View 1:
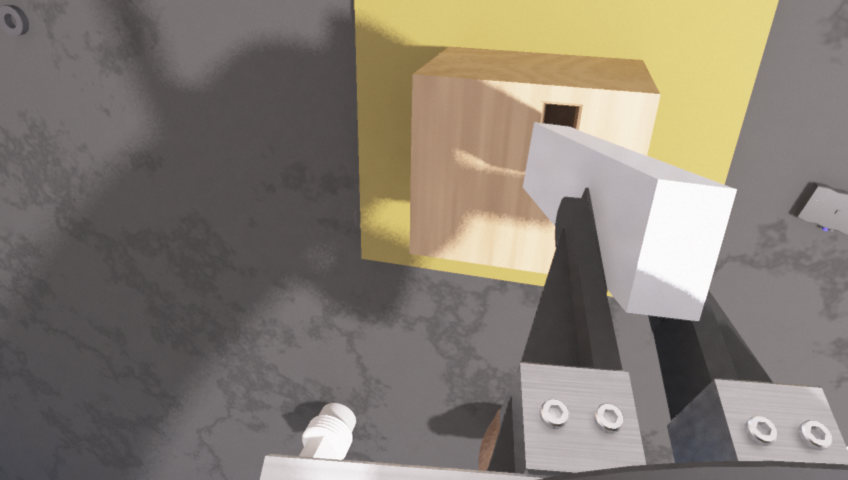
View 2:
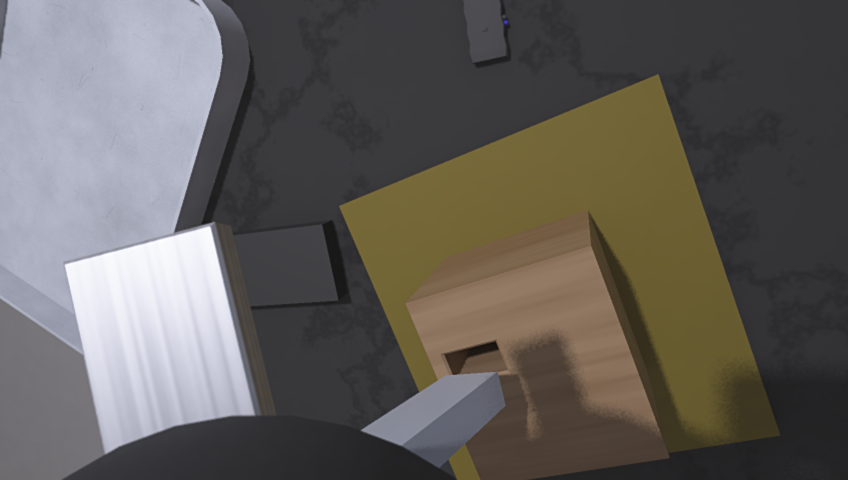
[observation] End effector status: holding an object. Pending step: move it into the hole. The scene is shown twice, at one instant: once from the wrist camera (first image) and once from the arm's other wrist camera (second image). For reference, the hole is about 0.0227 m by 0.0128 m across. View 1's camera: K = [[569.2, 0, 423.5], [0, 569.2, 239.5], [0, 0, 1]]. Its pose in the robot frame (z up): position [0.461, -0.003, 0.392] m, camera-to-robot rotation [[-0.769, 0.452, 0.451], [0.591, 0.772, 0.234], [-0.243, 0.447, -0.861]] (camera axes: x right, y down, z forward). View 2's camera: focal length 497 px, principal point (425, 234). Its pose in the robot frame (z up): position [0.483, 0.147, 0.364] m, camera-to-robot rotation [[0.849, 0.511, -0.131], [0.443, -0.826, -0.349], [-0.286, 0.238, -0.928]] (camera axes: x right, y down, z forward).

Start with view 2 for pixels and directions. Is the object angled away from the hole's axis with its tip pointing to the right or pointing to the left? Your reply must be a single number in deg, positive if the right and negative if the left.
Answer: +17.3
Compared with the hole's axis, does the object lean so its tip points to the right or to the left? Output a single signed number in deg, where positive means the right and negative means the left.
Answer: +17.3
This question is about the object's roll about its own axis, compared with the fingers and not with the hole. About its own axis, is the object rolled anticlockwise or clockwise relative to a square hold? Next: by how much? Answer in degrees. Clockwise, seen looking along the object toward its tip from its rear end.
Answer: clockwise, 2.2 deg
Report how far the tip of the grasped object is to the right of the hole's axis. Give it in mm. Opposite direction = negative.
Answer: +4
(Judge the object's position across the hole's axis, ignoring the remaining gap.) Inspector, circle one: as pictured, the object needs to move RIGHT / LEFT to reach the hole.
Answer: Left
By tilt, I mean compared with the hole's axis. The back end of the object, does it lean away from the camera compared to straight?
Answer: No
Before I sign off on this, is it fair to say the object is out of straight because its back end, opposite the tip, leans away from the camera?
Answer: No
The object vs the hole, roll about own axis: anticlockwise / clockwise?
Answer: clockwise
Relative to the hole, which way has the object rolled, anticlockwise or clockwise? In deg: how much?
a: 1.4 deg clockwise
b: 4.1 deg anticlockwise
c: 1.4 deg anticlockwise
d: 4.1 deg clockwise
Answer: d
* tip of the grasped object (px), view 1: (546, 157)
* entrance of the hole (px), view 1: (556, 136)
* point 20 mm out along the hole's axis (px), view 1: (554, 154)
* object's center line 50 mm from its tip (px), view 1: (584, 185)
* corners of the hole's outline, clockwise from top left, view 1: (542, 103), (579, 106), (570, 168), (535, 164)
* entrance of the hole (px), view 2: (474, 363)
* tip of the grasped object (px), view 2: (474, 390)
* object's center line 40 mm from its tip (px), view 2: (414, 436)
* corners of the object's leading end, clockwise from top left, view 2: (445, 375), (497, 371), (505, 405), (452, 407)
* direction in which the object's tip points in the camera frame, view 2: [0.53, -0.08, 0.84]
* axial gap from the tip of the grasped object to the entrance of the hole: 17 mm
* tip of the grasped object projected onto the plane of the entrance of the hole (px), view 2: (482, 367)
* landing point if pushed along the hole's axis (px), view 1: (548, 142)
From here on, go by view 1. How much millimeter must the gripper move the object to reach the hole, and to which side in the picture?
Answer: 2 mm to the right
